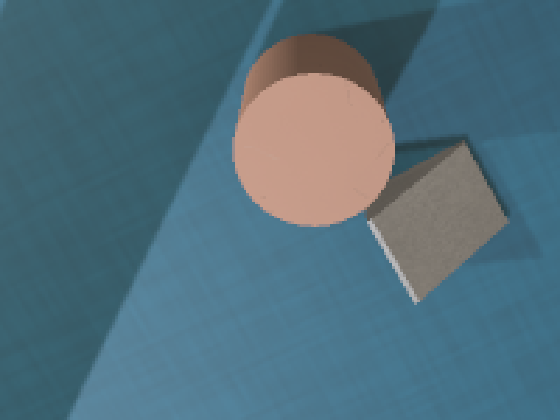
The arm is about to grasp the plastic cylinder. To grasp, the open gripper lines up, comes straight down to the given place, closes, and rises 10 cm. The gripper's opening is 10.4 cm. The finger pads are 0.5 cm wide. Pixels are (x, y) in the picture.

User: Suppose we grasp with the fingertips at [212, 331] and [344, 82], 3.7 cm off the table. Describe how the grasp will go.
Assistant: A finger hits the plastic cylinder on the way in.
